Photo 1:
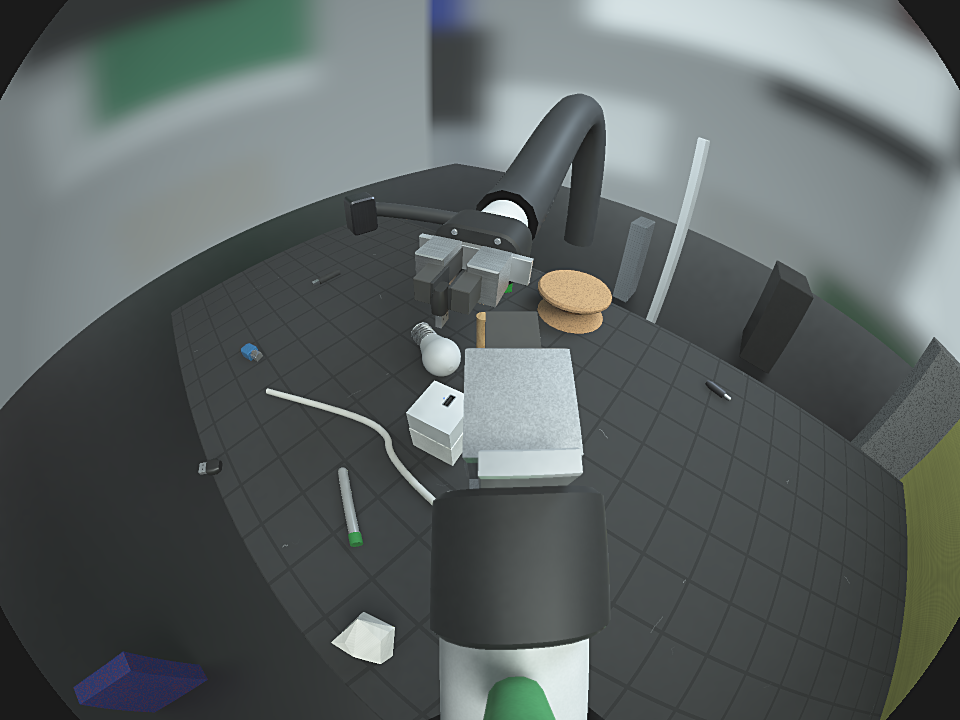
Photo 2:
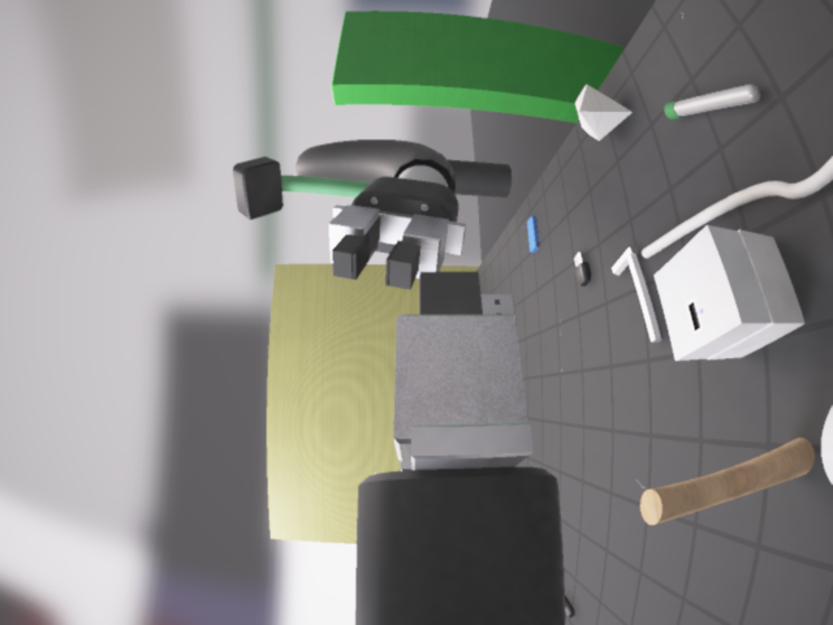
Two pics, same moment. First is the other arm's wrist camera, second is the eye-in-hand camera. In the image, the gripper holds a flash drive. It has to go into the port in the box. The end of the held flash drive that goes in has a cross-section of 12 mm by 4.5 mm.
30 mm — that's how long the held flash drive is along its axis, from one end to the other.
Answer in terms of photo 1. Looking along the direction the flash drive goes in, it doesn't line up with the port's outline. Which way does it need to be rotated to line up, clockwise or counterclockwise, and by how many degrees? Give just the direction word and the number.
clockwise 8
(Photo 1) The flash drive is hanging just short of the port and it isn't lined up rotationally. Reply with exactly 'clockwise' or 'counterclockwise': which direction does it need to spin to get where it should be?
clockwise
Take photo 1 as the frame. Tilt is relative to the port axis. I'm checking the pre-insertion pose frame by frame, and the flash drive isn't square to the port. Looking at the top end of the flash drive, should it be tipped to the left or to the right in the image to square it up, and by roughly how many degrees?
To the left, about 2°
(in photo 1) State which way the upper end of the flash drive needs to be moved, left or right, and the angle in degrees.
Left, 2 degrees
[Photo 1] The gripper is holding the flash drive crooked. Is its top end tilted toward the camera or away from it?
toward
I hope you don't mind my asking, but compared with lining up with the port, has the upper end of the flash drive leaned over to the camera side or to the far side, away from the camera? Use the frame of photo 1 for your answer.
Camera side
